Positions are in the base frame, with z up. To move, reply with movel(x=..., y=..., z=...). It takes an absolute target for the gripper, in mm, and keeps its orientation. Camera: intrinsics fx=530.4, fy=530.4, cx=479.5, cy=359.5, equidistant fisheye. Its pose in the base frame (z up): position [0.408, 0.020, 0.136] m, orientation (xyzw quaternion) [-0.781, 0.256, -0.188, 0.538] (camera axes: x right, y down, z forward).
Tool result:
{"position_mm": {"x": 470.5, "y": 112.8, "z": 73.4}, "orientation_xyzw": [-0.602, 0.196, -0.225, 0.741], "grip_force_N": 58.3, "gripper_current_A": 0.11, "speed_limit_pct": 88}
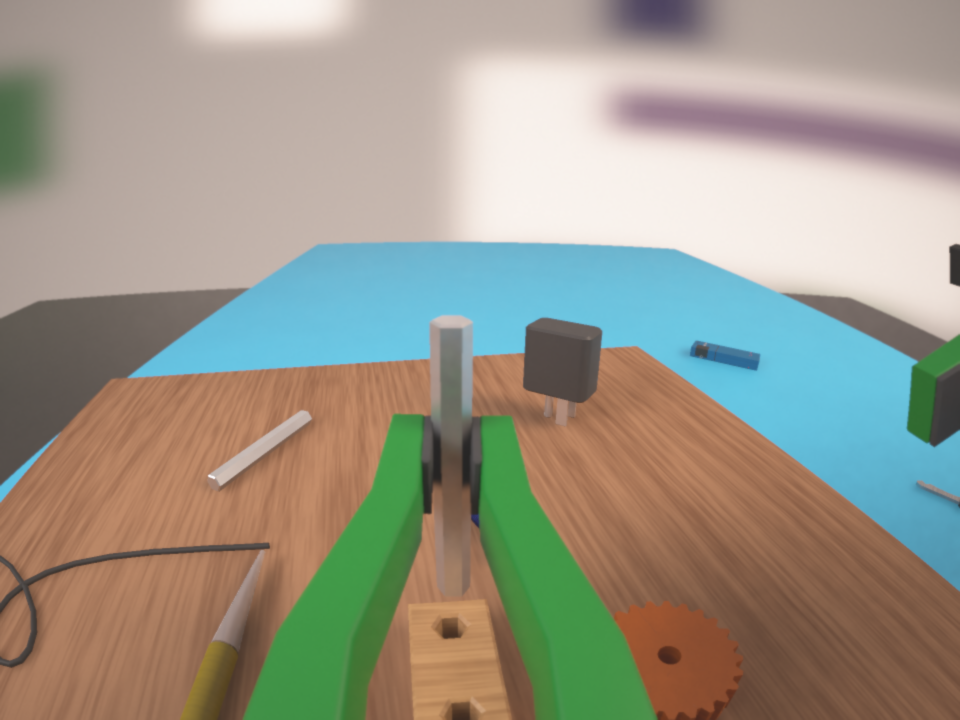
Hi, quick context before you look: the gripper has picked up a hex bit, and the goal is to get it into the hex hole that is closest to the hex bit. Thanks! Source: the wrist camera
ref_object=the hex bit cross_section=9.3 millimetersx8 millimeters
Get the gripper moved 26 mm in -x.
movel(x=444.5, y=112.8, z=73.4)
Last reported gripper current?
0.11 A
